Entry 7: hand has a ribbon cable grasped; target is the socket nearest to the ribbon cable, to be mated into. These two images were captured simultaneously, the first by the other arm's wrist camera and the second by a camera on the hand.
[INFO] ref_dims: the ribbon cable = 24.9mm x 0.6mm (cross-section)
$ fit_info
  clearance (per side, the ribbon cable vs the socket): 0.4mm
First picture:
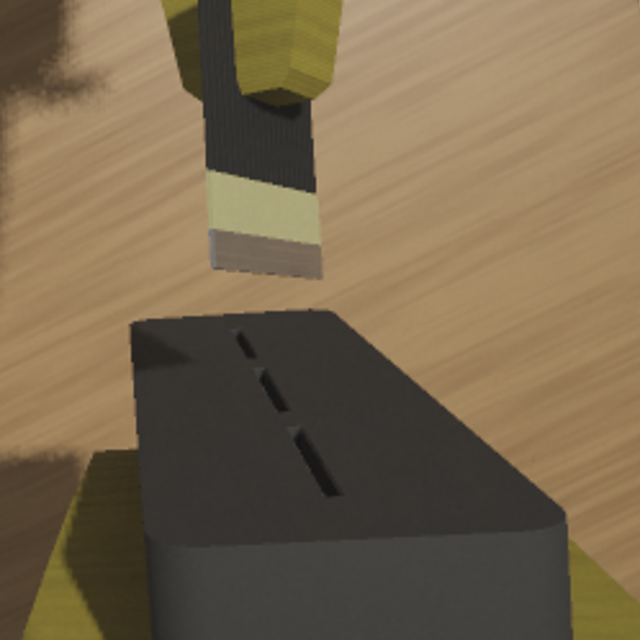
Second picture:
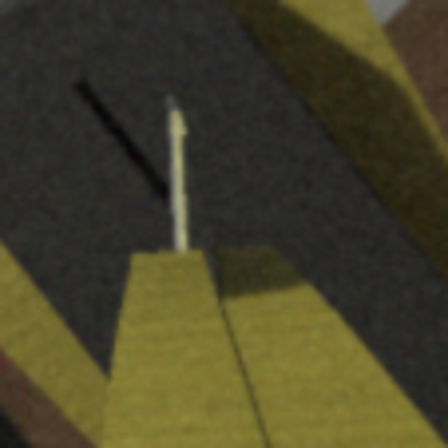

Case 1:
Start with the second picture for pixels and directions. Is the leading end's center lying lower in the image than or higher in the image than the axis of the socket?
Higher
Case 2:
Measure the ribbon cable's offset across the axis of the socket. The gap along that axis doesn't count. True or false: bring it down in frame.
True
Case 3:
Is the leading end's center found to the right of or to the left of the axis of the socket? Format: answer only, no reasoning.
Right
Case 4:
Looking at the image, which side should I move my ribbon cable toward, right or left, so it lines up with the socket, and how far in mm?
Left, 2.7 mm
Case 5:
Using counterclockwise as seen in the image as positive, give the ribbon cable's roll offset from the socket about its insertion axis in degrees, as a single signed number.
-34.4
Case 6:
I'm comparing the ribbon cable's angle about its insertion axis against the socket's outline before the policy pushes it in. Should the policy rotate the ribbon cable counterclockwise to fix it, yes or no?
Yes.
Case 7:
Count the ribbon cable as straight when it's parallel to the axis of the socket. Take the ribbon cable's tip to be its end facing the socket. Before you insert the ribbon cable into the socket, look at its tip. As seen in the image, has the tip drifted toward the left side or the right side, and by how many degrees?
The left side, 6.2 degrees
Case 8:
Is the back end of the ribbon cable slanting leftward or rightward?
It slants rightward.
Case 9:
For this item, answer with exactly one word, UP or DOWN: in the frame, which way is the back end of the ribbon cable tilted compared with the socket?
DOWN
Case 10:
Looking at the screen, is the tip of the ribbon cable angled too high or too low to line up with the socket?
Too high
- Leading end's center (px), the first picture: (271, 274)
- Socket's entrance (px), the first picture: (311, 457)
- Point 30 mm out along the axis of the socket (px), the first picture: (294, 184)
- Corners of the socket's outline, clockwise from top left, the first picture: (287, 427), (299, 426), (341, 495), (326, 496)
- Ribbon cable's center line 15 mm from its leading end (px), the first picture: (263, 139)
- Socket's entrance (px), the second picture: (147, 169)
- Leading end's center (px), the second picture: (176, 204)
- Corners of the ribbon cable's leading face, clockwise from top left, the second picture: (167, 99), (173, 99), (184, 307), (178, 307)
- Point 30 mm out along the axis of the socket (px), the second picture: (151, 243)
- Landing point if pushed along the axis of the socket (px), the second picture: (171, 158)
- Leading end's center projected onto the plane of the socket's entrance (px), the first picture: (282, 457)
